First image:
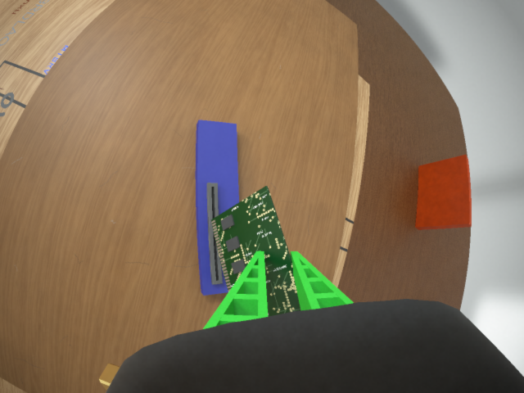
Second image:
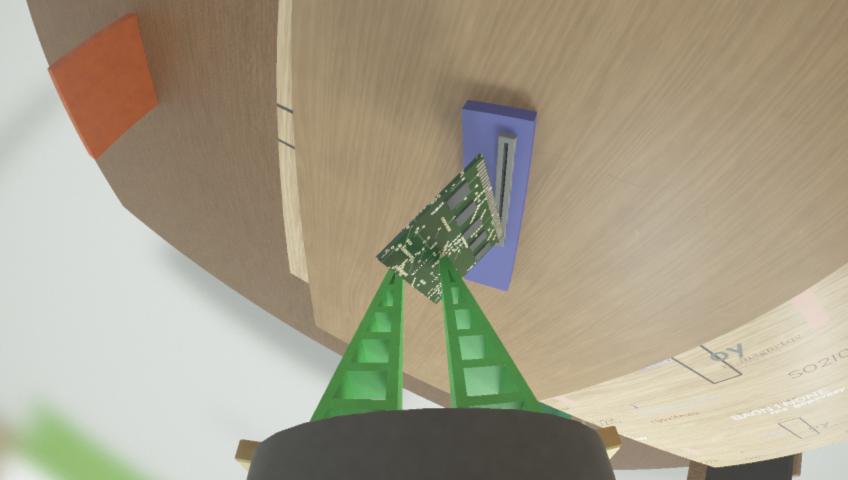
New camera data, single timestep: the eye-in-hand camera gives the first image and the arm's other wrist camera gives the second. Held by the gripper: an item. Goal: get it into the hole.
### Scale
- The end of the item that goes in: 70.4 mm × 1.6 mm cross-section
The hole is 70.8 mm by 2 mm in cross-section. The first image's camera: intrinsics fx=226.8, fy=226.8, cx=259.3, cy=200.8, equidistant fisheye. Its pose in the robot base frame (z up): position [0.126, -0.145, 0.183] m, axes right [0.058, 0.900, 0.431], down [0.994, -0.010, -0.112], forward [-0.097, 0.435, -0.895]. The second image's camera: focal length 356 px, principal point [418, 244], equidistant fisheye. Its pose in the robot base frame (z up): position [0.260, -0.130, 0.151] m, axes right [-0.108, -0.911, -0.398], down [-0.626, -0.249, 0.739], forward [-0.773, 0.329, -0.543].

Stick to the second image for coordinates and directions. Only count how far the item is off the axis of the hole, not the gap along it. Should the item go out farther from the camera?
Yes
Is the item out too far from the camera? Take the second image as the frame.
No
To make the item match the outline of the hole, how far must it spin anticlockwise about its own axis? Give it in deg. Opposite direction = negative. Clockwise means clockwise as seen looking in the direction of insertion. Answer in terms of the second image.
0.0
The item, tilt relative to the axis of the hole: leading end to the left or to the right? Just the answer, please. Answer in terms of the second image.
right
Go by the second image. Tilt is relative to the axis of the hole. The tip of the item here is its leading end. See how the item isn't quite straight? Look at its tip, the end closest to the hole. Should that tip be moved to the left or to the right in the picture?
Left
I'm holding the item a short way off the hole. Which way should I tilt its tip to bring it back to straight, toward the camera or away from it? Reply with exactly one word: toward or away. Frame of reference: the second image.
away
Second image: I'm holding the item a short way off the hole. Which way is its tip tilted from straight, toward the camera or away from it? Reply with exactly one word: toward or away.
toward
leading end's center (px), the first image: [223, 271]
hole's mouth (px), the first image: [214, 233]
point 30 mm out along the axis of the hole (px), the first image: [226, 235]
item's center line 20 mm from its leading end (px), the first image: [245, 262]
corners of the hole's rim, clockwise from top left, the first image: [211, 187], [214, 187], [218, 279], [216, 279]
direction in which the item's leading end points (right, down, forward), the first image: [-0.74, 0.43, 0.51]
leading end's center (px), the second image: [494, 202]
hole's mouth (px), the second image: [501, 199]
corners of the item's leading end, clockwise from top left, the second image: [480, 155], [484, 157], [503, 233], [501, 232]
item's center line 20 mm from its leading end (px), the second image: [462, 235]
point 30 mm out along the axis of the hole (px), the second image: [485, 242]
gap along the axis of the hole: 26.2 mm
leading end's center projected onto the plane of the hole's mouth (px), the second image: [508, 165]
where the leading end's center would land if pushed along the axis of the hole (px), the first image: [213, 264]
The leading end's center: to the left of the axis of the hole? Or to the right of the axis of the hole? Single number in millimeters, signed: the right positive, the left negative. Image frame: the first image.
-0.8
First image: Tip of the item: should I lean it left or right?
Right.
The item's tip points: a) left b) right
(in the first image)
a
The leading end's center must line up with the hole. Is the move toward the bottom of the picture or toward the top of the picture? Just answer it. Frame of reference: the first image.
up
